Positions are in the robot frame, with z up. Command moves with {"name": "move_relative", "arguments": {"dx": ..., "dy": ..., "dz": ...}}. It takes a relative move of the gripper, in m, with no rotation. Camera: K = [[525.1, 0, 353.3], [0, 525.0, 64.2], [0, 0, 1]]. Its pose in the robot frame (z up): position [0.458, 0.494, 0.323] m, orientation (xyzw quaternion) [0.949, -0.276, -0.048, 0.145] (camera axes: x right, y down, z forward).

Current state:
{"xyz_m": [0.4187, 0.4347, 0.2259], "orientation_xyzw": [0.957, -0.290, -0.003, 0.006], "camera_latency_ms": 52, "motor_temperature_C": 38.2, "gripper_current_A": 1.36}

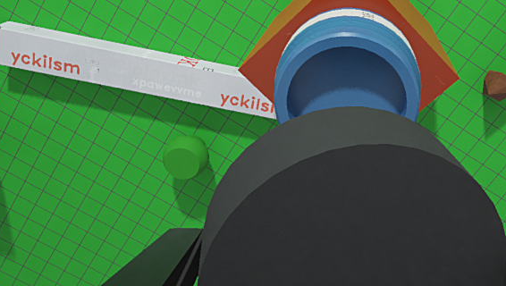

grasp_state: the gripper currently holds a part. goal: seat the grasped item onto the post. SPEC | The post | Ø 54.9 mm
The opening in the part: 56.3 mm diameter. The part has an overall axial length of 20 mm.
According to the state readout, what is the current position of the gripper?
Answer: [0.4187, 0.4347, 0.2259]

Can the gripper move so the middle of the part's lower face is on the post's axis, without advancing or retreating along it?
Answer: {"name": "move_relative", "arguments": {"dx": -0.0018, "dy": -0.0011, "dz": 0.0000}}
